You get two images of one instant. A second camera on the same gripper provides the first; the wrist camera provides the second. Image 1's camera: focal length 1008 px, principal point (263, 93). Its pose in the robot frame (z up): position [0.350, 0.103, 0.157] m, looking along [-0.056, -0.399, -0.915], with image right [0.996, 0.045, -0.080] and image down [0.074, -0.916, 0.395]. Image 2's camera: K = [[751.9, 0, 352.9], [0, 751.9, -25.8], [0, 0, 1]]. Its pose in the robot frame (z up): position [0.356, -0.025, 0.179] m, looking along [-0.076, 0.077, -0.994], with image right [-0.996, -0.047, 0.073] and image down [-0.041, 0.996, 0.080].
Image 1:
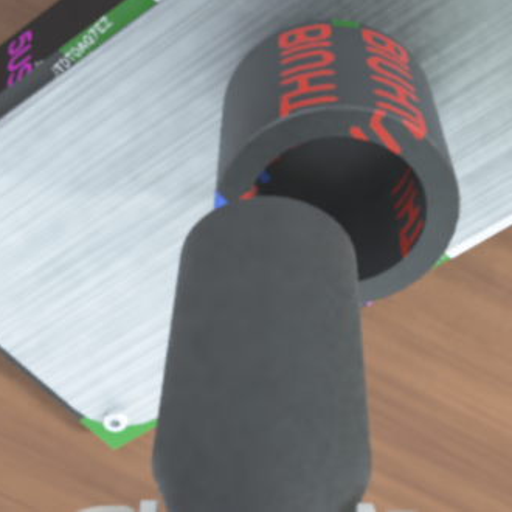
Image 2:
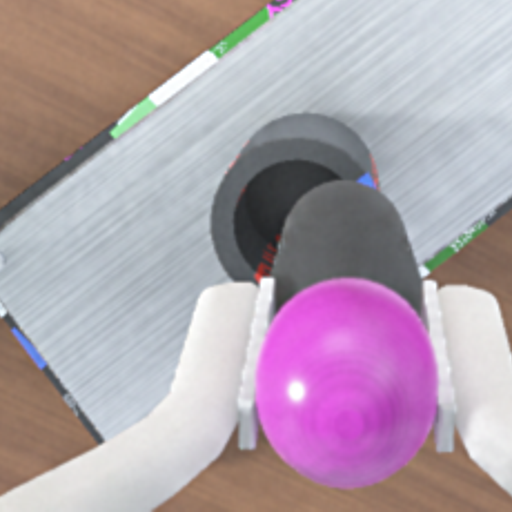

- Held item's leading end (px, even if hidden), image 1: (267, 263)
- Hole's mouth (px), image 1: (336, 213)
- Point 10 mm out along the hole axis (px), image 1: (341, 259)
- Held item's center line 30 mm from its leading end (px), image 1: (261, 464)
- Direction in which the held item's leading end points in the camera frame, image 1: [0.02, -0.54, 0.84]
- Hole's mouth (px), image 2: (296, 223)
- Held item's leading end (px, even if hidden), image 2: (344, 243)
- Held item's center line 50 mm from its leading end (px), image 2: (347, 368)
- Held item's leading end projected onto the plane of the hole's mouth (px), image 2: (345, 223)
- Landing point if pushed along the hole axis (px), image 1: (268, 212)
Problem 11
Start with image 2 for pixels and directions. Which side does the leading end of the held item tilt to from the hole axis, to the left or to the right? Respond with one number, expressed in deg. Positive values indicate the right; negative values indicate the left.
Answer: -1
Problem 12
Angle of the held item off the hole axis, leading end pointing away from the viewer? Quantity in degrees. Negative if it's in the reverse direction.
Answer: 4
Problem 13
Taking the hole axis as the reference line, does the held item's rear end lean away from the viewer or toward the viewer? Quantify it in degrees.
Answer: Toward, 4°
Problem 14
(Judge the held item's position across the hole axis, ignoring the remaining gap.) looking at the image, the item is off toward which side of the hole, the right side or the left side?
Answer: the right side
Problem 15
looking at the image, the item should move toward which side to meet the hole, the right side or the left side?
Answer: the left side
